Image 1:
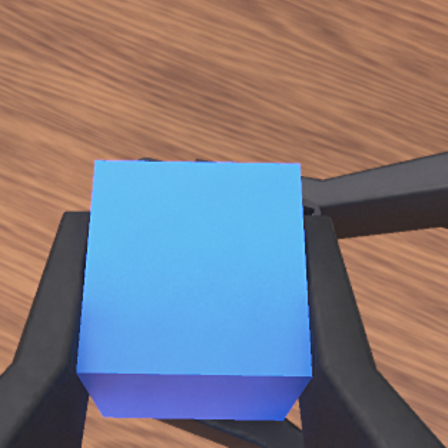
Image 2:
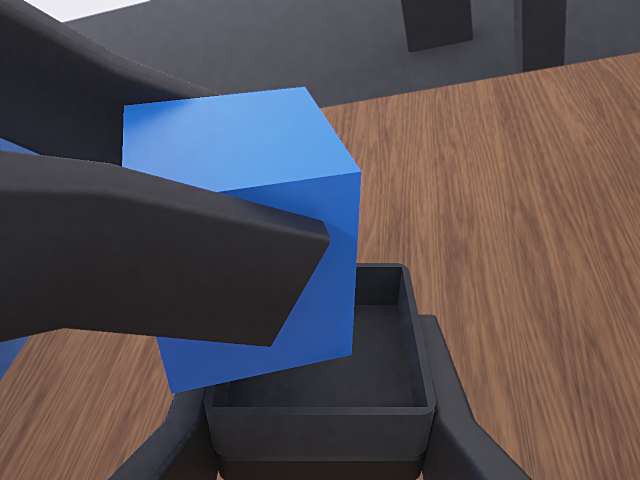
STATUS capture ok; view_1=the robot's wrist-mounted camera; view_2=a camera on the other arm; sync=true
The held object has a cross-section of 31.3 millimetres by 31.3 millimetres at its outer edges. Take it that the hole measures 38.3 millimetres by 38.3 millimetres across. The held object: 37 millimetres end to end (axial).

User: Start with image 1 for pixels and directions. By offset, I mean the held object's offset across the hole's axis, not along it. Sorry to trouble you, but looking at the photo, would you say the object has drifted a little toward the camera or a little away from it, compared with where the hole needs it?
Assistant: toward

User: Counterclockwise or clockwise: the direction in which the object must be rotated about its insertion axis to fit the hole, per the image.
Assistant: clockwise

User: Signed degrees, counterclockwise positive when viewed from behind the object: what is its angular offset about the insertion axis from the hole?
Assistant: +15

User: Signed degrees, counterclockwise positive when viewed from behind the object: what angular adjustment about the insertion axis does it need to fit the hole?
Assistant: -15

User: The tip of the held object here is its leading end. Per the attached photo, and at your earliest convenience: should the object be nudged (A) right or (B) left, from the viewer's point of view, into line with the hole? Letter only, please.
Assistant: A

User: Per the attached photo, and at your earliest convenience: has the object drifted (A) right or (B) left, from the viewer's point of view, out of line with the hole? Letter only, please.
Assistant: B

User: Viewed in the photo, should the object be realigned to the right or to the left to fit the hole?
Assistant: Right
